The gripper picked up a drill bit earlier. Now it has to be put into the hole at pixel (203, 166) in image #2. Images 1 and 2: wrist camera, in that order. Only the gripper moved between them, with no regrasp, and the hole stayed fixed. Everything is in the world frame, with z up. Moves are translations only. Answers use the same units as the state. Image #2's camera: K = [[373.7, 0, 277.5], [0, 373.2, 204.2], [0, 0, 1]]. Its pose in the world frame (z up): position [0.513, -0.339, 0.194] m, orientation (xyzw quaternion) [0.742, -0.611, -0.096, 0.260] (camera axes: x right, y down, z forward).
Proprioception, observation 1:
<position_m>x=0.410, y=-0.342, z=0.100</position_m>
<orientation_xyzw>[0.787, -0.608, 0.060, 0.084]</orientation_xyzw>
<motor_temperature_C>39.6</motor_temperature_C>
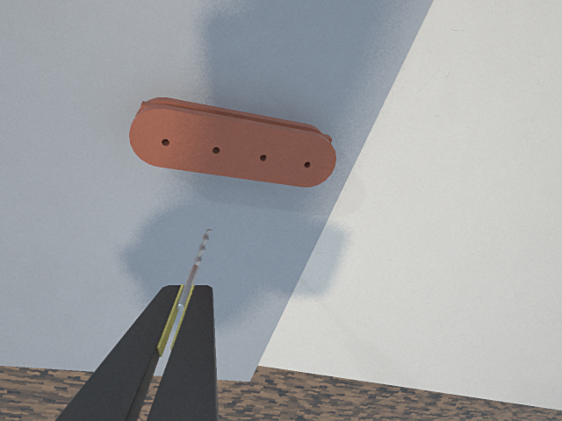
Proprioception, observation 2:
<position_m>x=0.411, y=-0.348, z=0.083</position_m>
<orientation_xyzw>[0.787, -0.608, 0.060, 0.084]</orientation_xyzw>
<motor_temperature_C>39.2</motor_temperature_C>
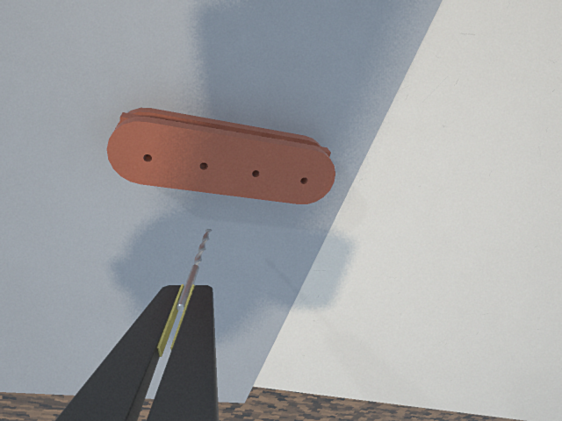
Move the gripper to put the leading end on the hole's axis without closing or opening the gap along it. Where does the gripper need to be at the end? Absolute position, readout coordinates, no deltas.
x=0.442, y=-0.341, z=0.083
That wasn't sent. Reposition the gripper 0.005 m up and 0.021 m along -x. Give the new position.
x=0.390, y=-0.348, z=0.088
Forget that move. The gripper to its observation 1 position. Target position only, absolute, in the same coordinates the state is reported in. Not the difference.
x=0.410, y=-0.342, z=0.100
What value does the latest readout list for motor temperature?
39.2 C
